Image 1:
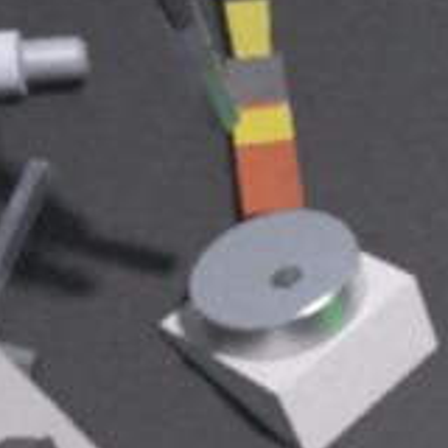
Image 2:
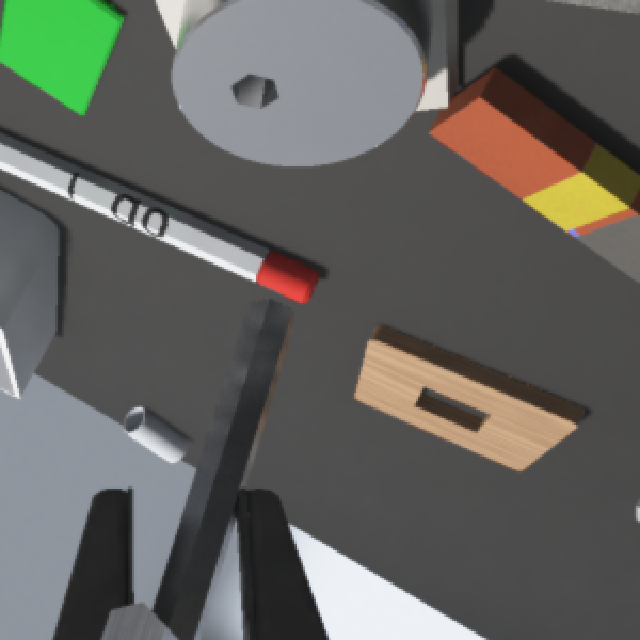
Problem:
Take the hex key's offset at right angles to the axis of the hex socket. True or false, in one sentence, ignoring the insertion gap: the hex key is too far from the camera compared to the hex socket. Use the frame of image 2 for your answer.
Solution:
True, it is too far from the camera.
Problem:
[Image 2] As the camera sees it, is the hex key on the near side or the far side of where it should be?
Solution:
the far side
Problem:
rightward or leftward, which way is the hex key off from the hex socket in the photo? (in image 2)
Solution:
rightward
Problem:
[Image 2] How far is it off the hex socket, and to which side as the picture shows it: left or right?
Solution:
6.4 mm to the right
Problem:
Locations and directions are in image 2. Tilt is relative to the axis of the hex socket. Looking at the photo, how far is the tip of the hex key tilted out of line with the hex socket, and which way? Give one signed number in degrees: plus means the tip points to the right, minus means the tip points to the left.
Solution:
8°
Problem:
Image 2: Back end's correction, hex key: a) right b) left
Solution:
a
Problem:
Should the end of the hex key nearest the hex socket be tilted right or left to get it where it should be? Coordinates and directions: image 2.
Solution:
left
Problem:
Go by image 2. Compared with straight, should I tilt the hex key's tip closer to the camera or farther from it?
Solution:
Closer to the camera.
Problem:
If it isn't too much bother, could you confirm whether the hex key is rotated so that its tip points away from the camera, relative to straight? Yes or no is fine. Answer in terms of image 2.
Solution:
Yes
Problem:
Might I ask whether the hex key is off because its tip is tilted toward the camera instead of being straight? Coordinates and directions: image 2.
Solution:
No
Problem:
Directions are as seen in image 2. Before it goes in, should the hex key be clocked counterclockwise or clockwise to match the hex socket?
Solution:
counterclockwise
